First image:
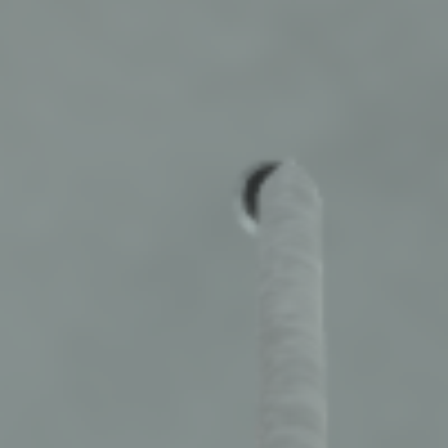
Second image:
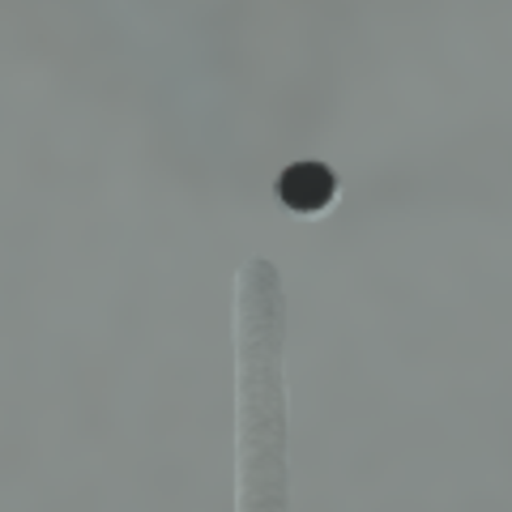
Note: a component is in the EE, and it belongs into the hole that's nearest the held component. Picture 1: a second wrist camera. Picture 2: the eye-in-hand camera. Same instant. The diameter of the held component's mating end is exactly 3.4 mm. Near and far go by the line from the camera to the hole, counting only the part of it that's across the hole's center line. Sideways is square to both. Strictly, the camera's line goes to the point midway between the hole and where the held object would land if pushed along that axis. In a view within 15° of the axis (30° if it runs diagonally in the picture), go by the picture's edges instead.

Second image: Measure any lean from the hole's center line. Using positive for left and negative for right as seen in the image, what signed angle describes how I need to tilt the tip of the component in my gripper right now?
2°
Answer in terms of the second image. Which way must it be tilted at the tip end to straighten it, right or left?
left
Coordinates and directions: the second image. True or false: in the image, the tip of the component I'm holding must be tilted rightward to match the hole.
False
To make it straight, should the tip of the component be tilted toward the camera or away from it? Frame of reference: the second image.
The tip should be tilted 11° toward the camera.
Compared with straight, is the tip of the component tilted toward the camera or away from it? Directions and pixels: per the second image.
The tip is tilted 11° away from the camera.
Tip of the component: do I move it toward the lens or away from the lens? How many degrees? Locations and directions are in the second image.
Toward the lens, 11°
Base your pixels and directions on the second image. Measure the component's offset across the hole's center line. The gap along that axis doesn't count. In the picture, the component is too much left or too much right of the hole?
Too much left
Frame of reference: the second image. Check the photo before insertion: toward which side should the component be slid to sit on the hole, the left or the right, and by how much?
The right, 4.1 mm
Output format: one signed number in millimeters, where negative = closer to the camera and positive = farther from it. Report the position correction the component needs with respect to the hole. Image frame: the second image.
-1.4
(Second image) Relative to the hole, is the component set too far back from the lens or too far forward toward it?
Too far back from the lens, 1.4 mm.
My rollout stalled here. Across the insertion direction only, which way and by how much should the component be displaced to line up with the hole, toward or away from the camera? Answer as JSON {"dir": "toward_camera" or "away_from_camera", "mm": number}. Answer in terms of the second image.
{"dir": "toward_camera", "mm": 1.4}
